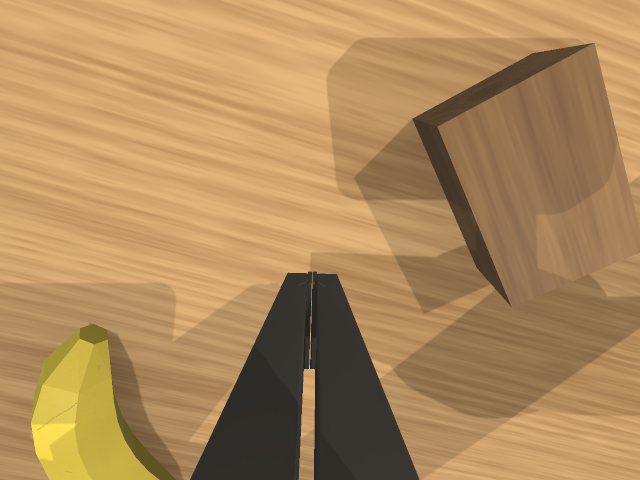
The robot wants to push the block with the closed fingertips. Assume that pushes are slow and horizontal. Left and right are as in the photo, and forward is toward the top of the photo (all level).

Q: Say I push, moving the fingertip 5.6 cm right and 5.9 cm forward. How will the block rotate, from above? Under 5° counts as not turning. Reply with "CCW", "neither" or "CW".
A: CW

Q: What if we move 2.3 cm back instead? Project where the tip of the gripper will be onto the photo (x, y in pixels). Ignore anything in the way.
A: [312, 344]

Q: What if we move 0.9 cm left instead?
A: [283, 283]

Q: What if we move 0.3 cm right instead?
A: [322, 284]

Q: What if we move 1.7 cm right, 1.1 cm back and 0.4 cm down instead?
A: [363, 308]

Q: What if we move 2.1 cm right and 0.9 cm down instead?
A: [374, 271]
